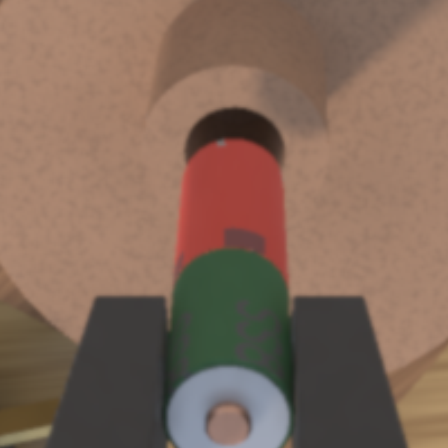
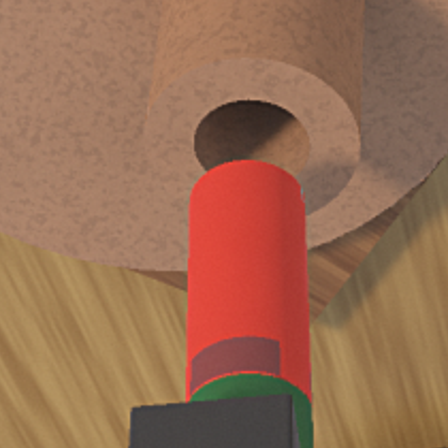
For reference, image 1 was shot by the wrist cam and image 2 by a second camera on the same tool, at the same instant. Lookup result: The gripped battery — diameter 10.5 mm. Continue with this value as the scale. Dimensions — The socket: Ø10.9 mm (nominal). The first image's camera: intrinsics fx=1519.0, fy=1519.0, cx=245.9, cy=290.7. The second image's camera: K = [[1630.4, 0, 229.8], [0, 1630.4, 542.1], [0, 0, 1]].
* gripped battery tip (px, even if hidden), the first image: x=232, y=185
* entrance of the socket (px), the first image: x=234, y=153
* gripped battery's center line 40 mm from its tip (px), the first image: x=228, y=391
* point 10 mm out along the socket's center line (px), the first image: x=232, y=197
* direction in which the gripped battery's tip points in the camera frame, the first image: [0.00, -0.47, 0.88]
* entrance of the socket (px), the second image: x=251, y=146
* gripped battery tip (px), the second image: x=247, y=200
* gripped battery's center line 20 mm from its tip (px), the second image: x=248, y=370
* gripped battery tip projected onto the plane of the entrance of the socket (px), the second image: x=251, y=146
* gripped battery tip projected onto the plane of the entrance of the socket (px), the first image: x=234, y=153
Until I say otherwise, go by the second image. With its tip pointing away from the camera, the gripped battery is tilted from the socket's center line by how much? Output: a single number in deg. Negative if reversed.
-1
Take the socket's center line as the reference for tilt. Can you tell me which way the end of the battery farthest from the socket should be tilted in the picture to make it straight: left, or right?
Left
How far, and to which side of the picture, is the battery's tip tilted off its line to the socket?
4° to the left
